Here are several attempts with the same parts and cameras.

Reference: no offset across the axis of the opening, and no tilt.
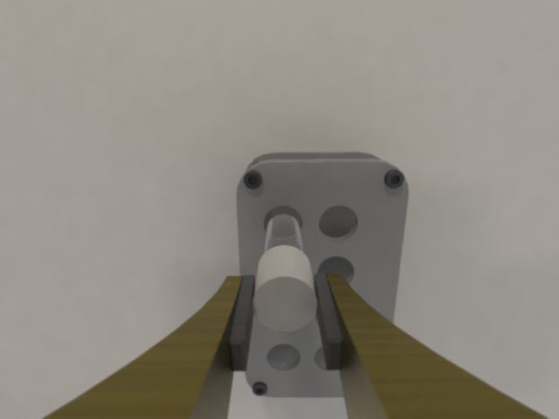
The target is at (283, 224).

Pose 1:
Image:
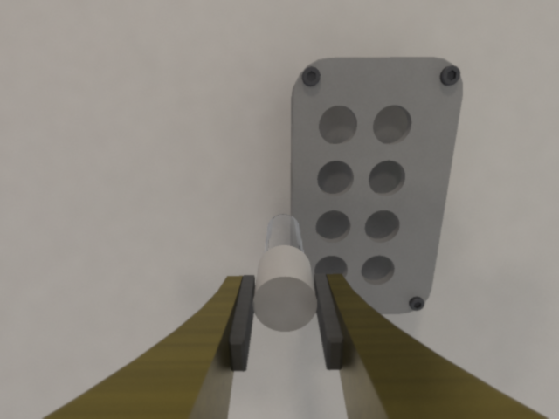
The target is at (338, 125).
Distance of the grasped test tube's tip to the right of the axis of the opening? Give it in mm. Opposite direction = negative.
-18

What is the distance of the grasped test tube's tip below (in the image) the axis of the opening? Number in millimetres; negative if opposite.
30
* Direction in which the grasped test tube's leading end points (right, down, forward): [0.00, -0.30, 0.95]

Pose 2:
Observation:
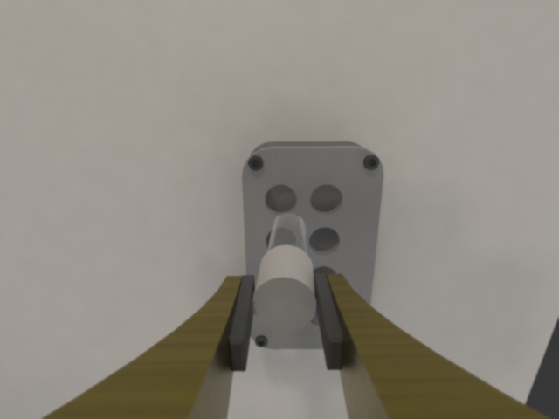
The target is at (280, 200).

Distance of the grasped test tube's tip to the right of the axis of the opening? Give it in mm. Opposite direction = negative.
2

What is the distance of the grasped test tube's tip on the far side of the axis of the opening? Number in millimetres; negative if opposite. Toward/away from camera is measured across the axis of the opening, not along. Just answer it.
1
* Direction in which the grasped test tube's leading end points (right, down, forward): [0.05, -0.32, 0.95]

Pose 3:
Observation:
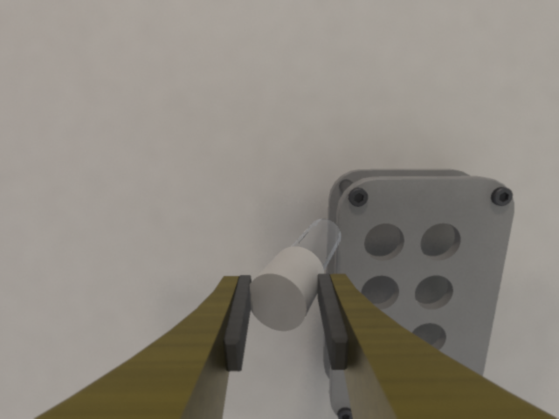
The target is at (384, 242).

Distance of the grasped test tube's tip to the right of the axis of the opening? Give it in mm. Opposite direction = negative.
-19

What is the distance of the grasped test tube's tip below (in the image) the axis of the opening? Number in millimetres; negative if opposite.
-4
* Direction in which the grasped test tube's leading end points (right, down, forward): [0.36, -0.26, 0.89]

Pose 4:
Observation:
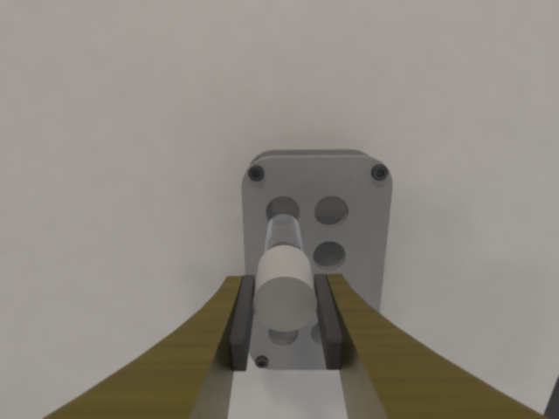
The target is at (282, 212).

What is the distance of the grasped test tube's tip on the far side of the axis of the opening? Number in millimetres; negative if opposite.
-1
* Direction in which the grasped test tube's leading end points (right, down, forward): [0.00, -0.30, 0.95]

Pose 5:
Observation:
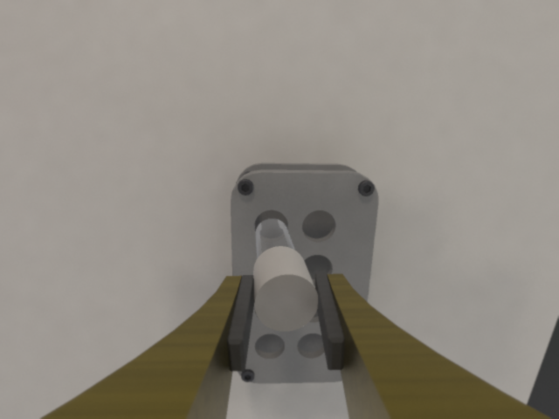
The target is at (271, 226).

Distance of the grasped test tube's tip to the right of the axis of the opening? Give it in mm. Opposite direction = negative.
0

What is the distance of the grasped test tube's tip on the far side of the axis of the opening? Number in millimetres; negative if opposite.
-4
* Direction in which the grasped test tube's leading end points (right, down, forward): [-0.10, -0.26, 0.96]

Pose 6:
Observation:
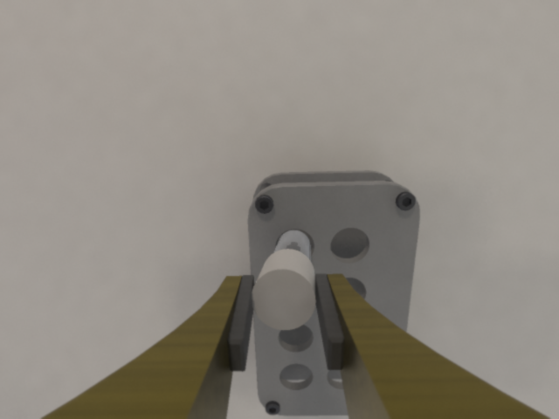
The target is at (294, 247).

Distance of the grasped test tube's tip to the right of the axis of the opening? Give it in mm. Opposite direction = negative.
0

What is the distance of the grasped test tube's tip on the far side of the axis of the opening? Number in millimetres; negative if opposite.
-2
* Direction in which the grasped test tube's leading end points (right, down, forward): [0.10, -0.15, 0.98]

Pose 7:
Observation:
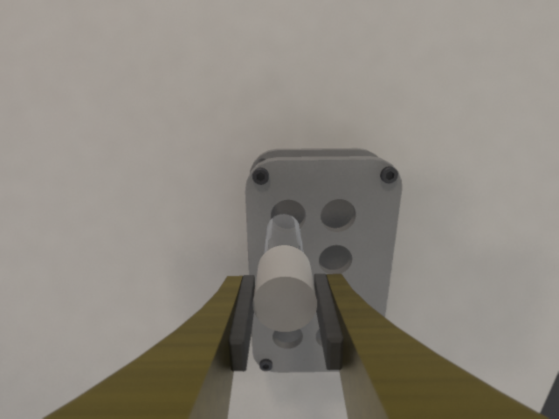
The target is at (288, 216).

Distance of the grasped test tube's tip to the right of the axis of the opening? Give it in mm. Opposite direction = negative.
-2

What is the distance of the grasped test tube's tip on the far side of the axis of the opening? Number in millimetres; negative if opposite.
-1
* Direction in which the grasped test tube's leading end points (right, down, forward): [0.00, -0.30, 0.95]
